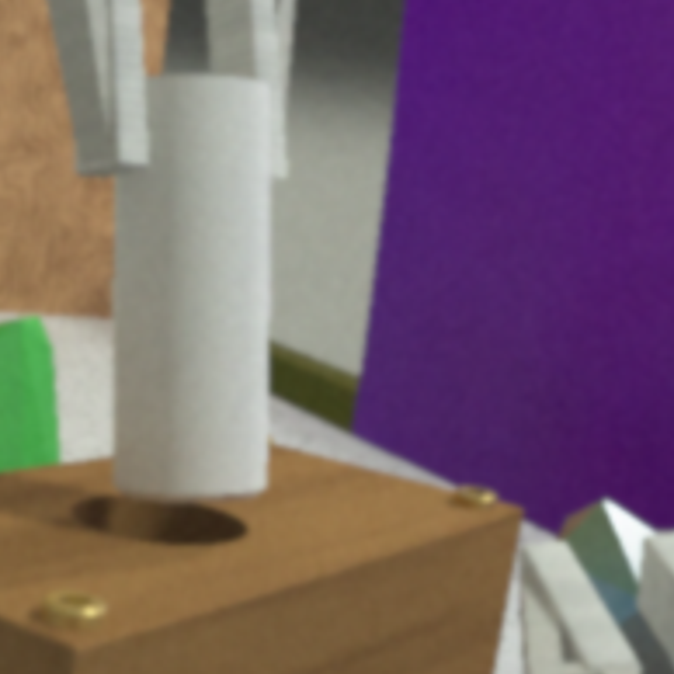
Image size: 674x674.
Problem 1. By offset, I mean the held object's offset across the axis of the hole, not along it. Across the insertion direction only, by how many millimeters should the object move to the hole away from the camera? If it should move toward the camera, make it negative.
+3.0 mm
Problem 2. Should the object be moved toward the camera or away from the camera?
away from the camera
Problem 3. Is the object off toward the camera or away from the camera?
toward the camera
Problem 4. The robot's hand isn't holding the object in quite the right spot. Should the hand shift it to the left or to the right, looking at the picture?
It should shift it to the left.
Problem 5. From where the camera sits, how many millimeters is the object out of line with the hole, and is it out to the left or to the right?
3.2 mm, to the right
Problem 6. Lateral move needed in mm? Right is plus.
-3.2 mm
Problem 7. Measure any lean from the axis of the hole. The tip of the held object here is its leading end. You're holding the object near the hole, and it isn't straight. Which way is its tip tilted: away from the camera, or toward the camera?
toward
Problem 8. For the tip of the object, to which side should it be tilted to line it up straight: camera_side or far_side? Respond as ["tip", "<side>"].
["tip", "far_side"]
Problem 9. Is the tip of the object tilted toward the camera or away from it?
toward
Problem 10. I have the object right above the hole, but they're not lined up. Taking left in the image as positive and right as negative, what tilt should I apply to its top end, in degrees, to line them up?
-6°
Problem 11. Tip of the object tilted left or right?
Right
